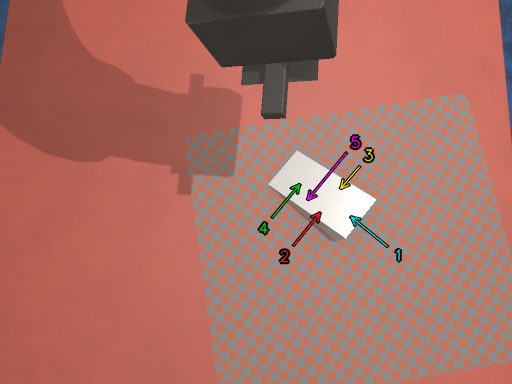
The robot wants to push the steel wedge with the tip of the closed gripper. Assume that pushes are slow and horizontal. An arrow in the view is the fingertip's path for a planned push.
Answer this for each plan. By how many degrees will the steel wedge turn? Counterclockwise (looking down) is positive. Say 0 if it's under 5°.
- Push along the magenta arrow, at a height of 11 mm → 54
